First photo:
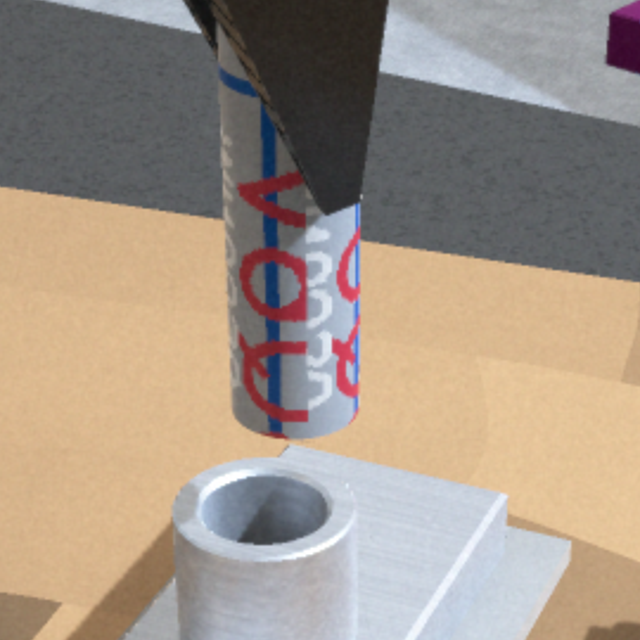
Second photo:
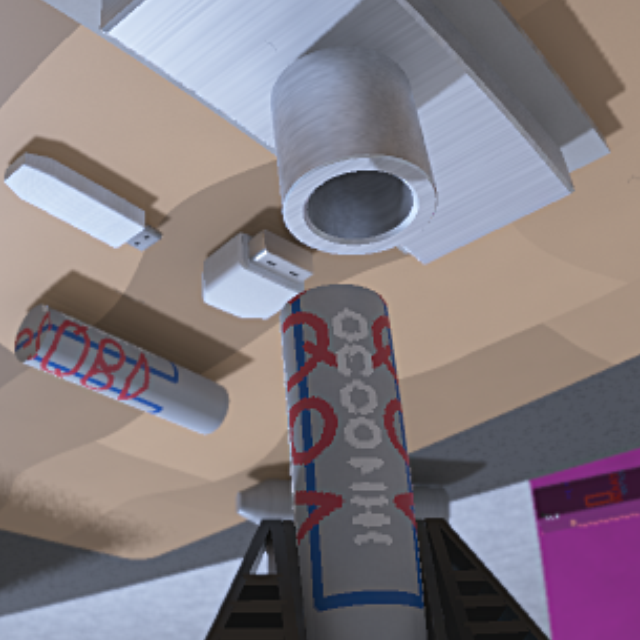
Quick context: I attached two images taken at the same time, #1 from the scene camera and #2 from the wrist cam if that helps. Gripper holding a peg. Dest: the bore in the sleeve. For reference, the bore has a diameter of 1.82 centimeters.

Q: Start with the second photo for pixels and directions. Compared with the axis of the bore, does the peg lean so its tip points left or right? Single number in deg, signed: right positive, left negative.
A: 0
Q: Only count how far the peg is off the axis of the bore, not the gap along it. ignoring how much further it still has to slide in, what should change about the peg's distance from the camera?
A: make it closer
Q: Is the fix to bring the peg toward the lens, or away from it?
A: Toward the lens, 1.1 mm.
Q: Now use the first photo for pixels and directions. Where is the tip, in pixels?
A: (295, 405)
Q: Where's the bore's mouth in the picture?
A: (264, 505)
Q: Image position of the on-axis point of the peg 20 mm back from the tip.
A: (293, 272)
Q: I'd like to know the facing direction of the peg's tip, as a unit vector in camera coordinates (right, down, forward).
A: [-0.01, 0.81, 0.58]
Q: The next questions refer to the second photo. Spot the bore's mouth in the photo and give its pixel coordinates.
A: (361, 209)
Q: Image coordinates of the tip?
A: (333, 315)
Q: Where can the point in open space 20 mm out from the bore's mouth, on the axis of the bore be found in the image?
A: (376, 308)
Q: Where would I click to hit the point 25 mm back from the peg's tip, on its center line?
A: (349, 461)
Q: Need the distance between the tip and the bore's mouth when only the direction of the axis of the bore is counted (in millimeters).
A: 19.6
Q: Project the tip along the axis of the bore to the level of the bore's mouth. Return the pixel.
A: (321, 218)
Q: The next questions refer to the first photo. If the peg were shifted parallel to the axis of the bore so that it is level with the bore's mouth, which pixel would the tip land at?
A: (297, 525)
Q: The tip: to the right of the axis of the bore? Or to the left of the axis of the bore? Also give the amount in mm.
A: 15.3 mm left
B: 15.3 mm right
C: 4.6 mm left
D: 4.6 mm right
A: D
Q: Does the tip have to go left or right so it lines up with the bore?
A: left
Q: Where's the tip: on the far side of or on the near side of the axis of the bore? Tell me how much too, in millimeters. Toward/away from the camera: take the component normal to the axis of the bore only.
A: 5.2 mm to the near side
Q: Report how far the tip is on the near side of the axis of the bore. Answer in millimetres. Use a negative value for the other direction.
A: +5.2
